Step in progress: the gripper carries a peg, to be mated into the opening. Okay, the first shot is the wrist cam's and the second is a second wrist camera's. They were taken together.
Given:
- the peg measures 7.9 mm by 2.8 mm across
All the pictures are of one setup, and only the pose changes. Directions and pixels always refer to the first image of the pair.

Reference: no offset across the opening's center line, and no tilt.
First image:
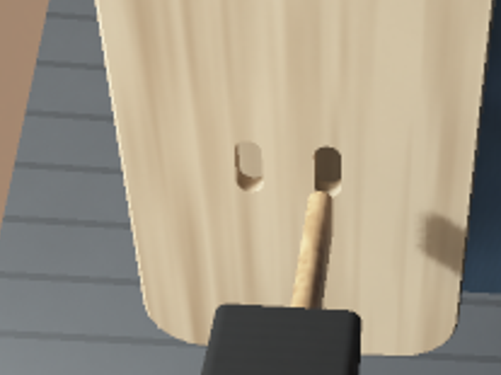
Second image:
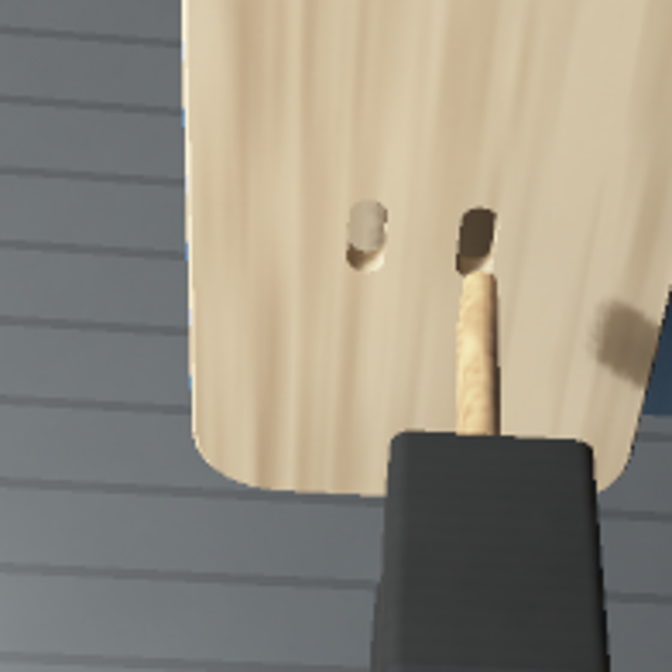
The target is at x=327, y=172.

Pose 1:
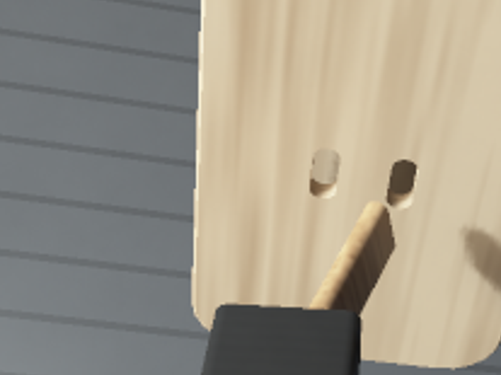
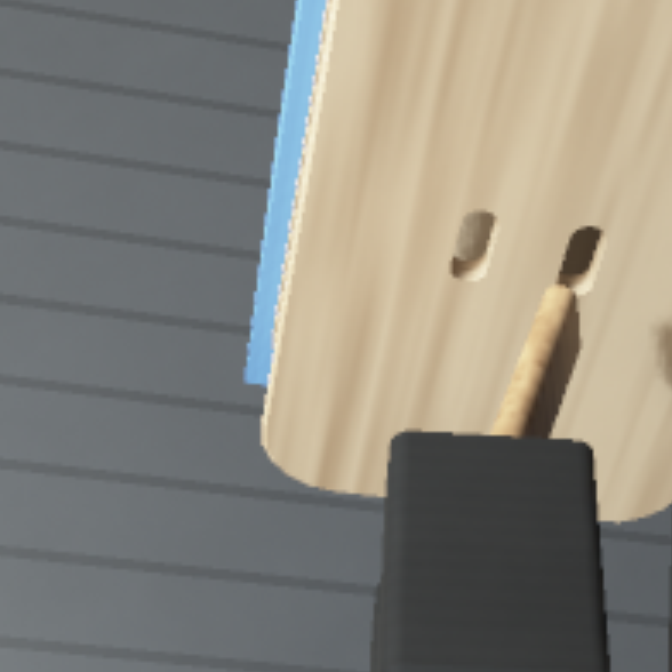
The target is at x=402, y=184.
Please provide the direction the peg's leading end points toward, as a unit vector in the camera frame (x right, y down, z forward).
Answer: [0.26, -0.63, 0.73]

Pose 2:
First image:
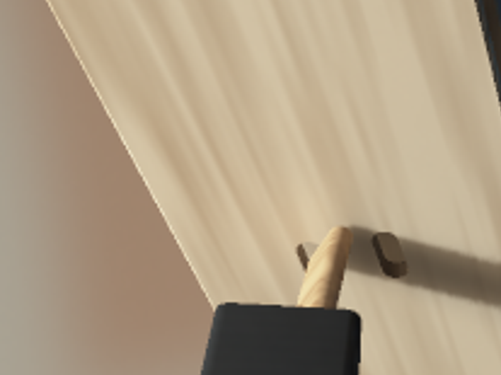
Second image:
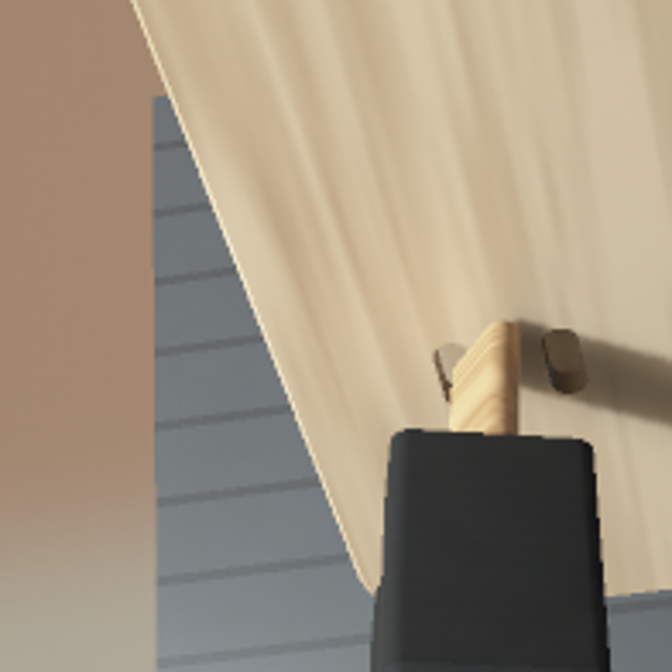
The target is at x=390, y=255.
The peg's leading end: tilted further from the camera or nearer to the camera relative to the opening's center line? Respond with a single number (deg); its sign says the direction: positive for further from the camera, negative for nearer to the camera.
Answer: 10
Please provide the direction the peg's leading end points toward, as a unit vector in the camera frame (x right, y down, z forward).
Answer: [0.00, -0.53, 0.85]

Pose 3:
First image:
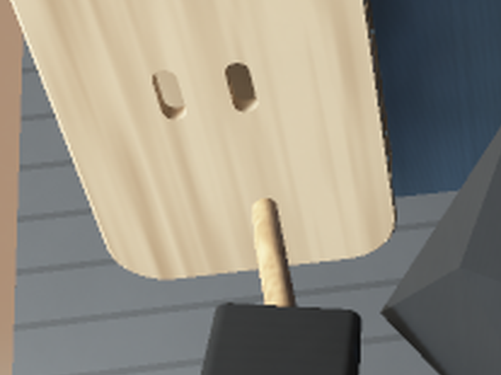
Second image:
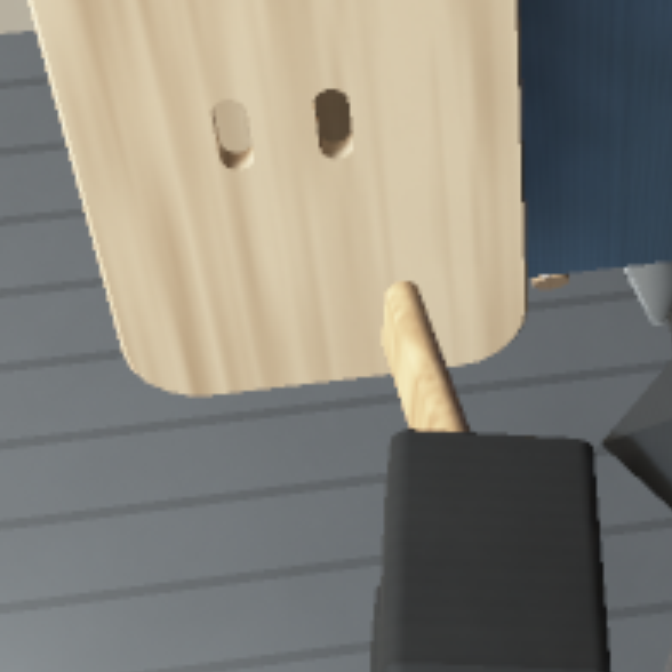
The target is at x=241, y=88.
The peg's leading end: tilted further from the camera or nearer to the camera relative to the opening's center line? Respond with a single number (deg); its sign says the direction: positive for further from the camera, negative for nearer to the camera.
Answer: 2
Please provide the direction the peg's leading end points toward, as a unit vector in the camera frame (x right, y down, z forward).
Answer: [-0.28, -0.64, 0.71]

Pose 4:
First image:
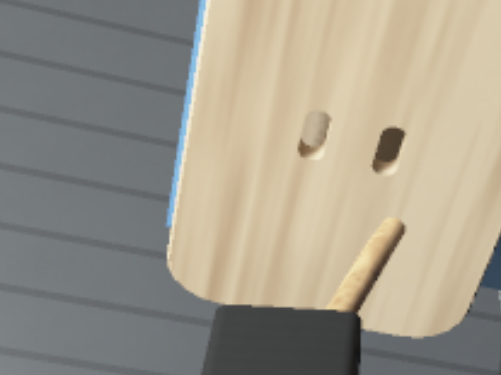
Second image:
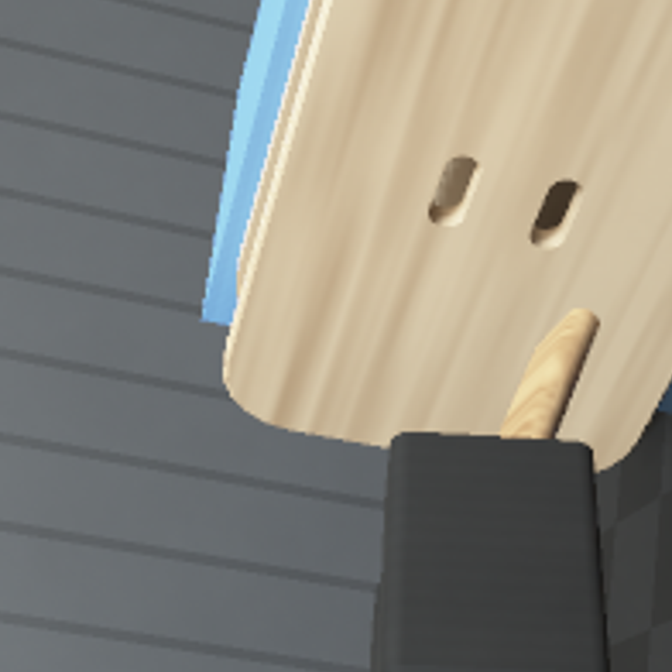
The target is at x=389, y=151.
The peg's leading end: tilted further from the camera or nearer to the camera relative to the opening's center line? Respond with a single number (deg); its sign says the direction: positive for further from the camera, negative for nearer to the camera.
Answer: 3
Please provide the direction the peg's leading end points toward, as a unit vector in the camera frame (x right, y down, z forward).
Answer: [0.28, -0.58, 0.77]
